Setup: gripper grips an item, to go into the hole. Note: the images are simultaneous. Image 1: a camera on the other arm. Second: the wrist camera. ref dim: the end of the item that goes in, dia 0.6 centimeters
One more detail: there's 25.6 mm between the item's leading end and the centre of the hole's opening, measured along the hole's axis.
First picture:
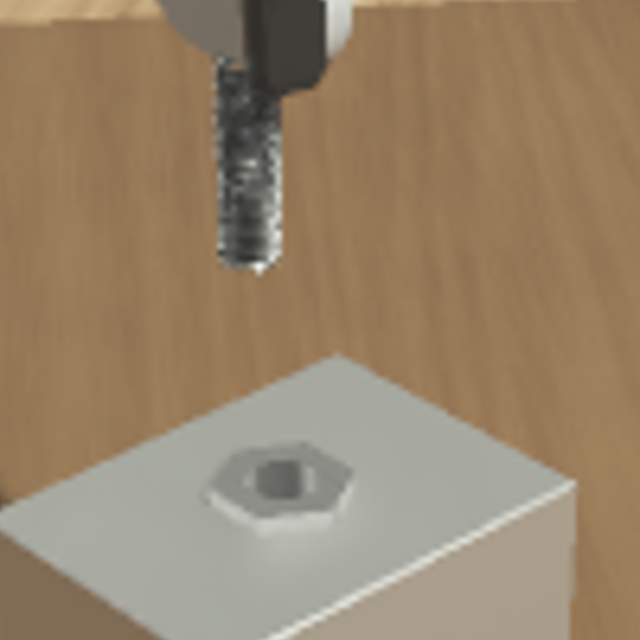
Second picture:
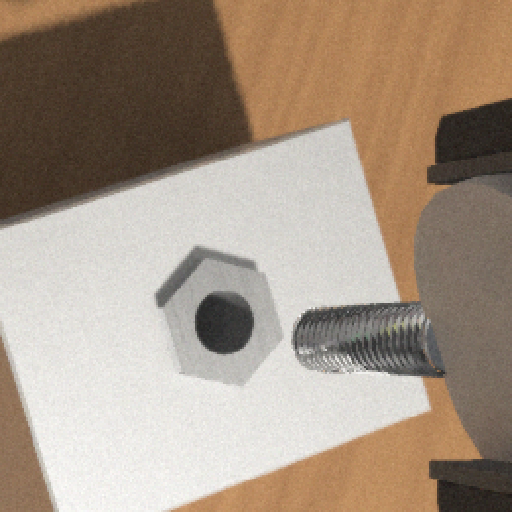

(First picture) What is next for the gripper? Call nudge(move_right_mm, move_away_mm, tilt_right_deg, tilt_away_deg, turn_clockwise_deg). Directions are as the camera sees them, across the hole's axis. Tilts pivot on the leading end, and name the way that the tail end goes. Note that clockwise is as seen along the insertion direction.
nudge(2.7, 2.7, 0, -1, 0)

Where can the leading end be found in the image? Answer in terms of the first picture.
(250, 258)

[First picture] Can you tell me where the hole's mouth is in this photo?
(282, 479)

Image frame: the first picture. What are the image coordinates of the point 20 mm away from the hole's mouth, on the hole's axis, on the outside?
(280, 297)

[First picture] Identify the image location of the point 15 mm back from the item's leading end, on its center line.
(247, 104)

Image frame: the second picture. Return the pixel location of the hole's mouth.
(224, 322)

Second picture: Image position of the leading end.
(318, 339)

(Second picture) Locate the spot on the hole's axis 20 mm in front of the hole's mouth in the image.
(321, 323)

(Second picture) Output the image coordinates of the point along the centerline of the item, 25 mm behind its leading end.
(504, 338)

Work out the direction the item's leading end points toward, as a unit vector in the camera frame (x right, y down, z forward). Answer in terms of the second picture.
[-0.28, 0.04, 0.96]

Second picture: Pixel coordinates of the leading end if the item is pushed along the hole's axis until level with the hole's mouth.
(193, 336)

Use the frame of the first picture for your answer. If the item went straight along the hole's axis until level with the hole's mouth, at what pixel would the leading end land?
(255, 495)
